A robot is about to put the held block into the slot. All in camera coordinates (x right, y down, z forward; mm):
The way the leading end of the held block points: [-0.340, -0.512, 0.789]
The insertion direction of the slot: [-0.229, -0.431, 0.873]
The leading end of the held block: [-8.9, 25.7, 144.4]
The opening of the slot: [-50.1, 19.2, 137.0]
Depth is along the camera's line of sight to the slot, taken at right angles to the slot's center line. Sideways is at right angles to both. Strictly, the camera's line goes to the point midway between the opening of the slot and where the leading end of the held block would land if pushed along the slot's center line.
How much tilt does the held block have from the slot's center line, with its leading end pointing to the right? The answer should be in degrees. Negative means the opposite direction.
-7
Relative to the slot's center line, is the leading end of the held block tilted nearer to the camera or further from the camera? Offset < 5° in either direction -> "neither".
Nearer
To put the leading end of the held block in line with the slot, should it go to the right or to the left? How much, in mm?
41.3 mm left
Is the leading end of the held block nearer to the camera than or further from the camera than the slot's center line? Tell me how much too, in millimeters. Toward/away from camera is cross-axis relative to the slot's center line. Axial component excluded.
8.1 mm further
